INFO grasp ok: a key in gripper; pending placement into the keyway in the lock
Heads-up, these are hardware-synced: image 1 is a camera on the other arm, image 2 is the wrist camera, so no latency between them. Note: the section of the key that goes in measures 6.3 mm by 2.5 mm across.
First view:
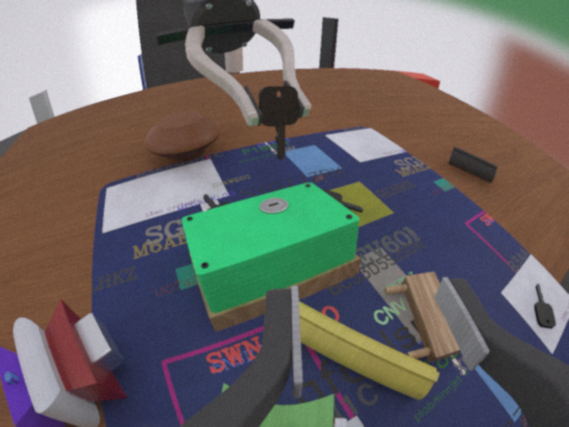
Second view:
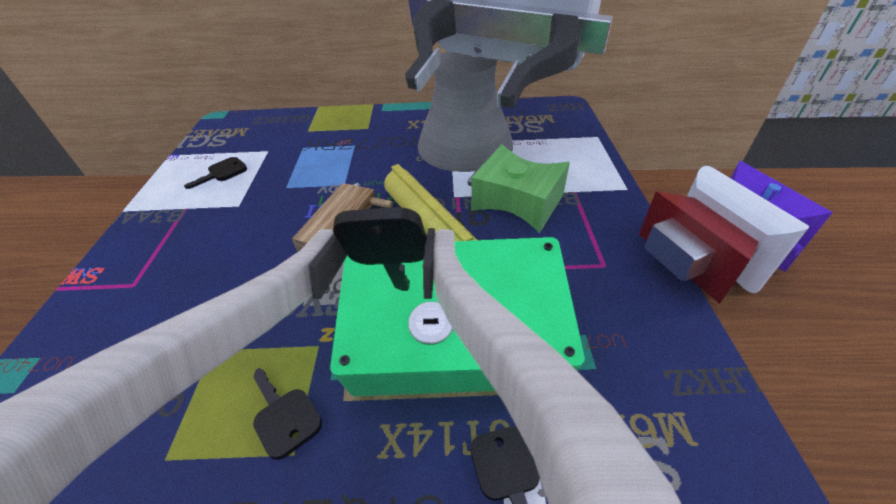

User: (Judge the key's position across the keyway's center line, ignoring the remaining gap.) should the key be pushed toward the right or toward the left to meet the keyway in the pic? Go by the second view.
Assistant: toward the right
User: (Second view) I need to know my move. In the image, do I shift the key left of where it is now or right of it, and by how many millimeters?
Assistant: Right of it, 7.0 mm
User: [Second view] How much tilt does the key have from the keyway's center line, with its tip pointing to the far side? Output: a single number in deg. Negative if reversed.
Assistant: 3
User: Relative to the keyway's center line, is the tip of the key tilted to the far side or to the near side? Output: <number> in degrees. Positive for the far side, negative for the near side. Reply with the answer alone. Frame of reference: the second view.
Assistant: 3
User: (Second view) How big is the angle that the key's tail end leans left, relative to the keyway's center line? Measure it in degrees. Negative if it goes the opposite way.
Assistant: 5
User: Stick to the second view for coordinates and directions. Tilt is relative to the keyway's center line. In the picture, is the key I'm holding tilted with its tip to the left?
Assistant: No
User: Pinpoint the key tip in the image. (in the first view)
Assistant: x=280, y=159
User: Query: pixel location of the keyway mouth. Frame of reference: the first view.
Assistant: x=273, y=204
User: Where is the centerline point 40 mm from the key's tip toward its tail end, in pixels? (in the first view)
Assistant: x=278, y=94
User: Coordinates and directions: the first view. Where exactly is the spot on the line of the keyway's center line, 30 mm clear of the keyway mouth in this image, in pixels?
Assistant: x=269, y=161
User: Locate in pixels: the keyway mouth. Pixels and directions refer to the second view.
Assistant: x=430, y=321
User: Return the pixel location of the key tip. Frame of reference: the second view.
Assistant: x=405, y=287
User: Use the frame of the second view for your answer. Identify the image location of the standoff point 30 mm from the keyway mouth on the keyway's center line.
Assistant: x=425, y=285
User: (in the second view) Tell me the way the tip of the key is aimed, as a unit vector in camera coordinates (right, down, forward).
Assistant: [0.10, 0.50, 0.86]
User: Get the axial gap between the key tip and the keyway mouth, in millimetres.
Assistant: 29.6 mm
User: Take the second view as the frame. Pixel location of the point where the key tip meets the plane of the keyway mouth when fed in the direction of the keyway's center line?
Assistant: x=413, y=323
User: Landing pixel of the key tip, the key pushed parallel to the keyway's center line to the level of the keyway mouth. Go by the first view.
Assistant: x=283, y=201
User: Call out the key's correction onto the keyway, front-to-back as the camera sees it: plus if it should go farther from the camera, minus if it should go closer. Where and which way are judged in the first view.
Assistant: -3.1 mm
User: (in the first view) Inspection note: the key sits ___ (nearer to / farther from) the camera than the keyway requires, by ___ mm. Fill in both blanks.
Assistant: Farther from, 3.1 mm
